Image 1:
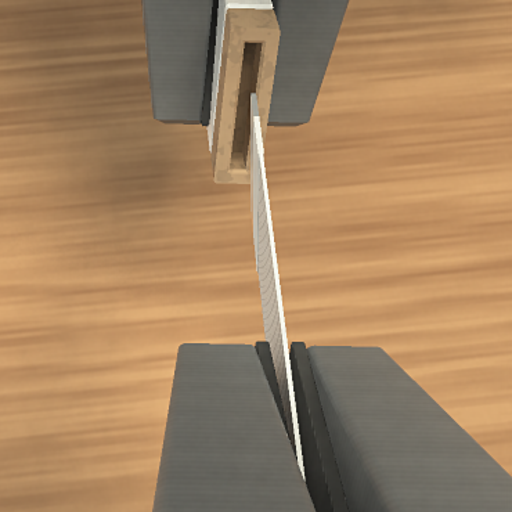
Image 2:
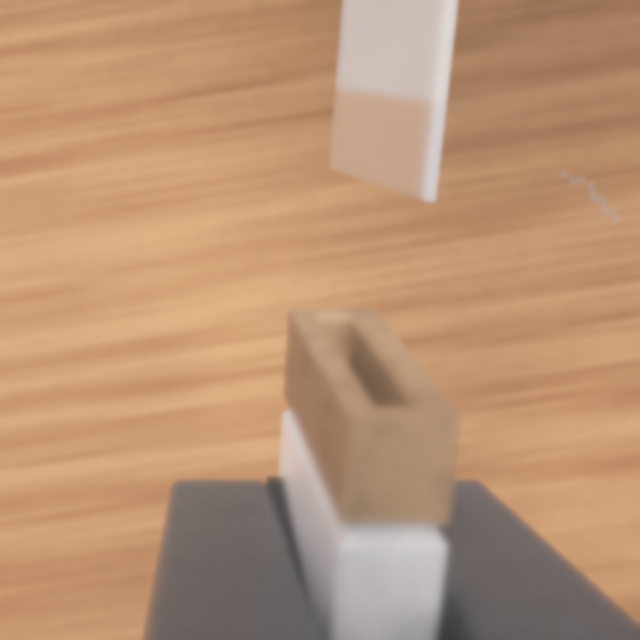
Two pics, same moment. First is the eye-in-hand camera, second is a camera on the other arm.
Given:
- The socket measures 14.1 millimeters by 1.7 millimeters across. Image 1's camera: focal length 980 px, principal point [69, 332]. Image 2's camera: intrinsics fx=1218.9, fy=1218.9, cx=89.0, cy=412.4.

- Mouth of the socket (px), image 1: [245, 110]
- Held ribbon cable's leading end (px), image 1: [253, 153]
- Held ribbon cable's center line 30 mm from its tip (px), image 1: [279, 378]
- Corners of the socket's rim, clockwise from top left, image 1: [244, 43], [262, 44], [245, 171], [229, 170]
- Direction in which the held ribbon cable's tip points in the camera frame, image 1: [0.07, -0.68, 0.73]
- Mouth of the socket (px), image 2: [363, 355]
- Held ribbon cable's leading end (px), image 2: [376, 182]
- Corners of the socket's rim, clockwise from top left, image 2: [320, 315], [352, 315], [417, 405], [378, 405]
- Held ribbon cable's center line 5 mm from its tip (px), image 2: [387, 71]
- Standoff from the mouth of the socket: 8 mm
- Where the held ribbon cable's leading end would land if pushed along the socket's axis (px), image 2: [362, 353]
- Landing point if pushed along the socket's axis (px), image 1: [245, 112]
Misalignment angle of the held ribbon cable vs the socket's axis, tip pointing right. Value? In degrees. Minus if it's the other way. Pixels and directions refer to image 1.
+2
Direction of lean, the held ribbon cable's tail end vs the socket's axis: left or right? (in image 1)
Left
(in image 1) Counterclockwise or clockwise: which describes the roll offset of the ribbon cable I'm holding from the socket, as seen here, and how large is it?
Counterclockwise, 7°.
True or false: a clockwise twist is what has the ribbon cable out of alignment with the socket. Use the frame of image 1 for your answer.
False
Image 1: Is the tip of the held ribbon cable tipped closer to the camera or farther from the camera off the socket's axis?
Closer
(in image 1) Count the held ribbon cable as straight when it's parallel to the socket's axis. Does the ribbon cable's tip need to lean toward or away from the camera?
It needs to lean away from the camera.
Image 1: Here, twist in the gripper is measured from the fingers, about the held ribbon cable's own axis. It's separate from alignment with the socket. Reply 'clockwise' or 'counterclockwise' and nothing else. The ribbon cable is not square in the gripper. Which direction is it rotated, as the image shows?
counterclockwise
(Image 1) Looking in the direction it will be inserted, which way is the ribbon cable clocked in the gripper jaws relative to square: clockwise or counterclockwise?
Counterclockwise
